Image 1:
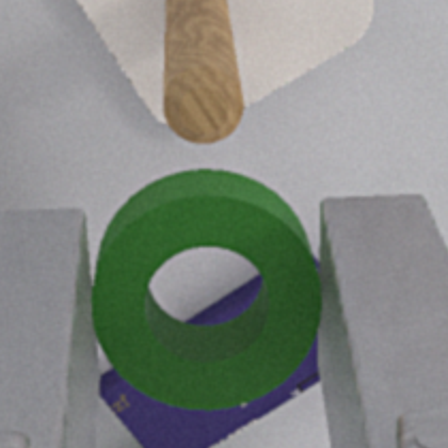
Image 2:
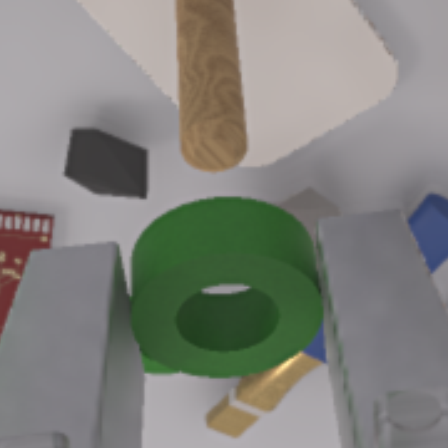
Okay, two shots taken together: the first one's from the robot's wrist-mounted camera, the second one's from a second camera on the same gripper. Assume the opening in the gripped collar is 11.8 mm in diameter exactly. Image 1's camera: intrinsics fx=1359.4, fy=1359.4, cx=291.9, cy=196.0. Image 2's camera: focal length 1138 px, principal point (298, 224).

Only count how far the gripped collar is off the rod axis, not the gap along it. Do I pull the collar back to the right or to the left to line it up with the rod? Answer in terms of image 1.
right

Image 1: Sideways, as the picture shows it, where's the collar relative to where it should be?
Too far left

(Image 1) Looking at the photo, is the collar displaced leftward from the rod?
Yes

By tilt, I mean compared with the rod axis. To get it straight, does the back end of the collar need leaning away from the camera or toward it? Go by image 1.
Away from the camera

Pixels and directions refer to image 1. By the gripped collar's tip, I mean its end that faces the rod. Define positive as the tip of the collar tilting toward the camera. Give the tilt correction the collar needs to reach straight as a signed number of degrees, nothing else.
3

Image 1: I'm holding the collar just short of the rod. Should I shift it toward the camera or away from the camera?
I should shift it toward the camera.
